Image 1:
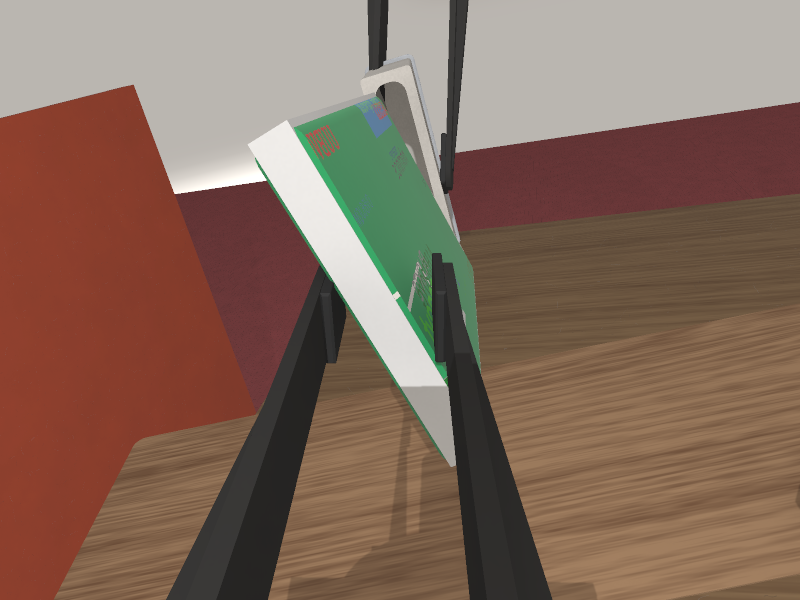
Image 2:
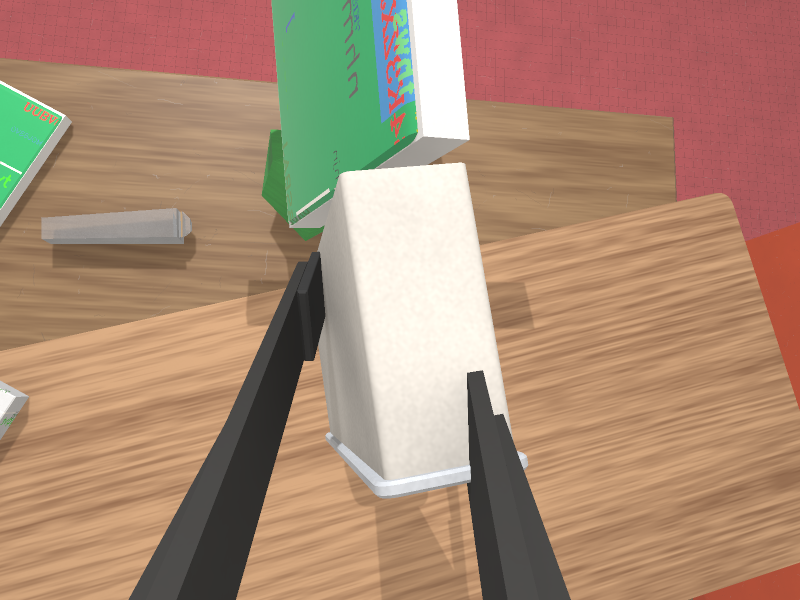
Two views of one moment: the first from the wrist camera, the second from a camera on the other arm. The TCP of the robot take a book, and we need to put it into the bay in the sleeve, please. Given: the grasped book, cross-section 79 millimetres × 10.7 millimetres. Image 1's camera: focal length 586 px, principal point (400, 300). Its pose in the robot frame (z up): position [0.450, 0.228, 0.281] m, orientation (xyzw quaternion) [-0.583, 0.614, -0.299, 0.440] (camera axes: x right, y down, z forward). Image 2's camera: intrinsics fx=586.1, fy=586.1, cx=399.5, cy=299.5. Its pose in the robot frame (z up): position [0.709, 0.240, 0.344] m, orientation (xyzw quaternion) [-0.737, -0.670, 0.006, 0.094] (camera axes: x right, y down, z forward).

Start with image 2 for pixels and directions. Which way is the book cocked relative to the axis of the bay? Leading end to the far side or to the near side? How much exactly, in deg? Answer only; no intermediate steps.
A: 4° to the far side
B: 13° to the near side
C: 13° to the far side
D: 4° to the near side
A

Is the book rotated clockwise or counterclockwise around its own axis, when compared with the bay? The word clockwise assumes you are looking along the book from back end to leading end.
counterclockwise

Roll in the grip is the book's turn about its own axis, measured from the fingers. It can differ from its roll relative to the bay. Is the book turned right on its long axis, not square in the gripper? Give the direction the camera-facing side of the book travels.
yes

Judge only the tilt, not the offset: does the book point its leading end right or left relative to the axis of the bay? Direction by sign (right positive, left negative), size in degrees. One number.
-4

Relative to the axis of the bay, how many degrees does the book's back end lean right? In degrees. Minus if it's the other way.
+4

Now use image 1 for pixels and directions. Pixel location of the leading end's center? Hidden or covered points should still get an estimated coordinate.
(416, 193)

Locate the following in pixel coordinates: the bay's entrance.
(416, 185)

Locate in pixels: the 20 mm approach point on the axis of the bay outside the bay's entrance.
(416, 200)

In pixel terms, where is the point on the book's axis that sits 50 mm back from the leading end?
(406, 227)

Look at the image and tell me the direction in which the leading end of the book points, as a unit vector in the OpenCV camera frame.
[0.09, -0.37, 0.92]

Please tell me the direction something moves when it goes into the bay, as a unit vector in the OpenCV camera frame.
[0.02, -0.43, 0.90]

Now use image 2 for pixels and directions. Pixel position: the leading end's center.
(355, 195)

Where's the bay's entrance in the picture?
(363, 239)

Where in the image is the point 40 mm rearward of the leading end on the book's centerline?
(341, 20)

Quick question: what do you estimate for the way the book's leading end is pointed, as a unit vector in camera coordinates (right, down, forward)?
[0.08, 1.00, -0.04]

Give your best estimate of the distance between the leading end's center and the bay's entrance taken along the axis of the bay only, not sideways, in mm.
10 mm

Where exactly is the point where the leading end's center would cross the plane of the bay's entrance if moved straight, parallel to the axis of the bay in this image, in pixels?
(362, 240)

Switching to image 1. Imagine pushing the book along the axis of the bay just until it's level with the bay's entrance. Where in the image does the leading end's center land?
(416, 187)
